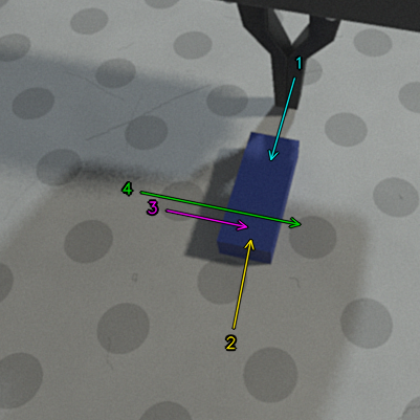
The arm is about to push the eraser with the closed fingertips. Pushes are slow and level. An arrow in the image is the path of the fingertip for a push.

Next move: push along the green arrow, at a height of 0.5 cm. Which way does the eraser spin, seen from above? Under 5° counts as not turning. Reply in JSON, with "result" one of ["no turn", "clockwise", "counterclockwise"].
{"result": "counterclockwise"}
